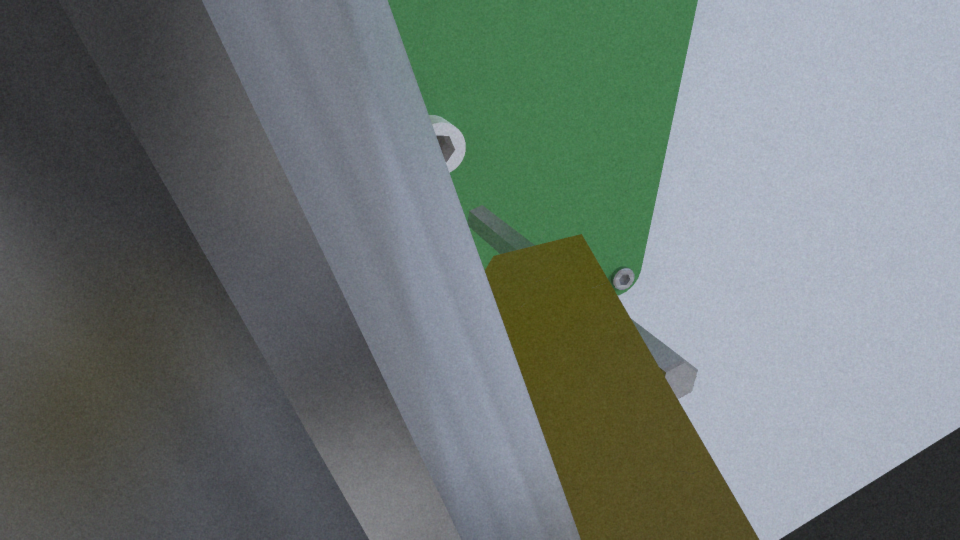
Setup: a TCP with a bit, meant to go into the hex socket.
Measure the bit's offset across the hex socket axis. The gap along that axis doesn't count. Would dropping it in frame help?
No
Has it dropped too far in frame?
Yes
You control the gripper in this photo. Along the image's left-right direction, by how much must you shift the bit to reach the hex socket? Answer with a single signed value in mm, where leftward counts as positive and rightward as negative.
+4 mm
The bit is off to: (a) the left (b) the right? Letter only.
b
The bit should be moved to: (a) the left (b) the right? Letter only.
a
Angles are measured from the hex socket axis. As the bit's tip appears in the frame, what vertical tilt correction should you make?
Tip tilted up
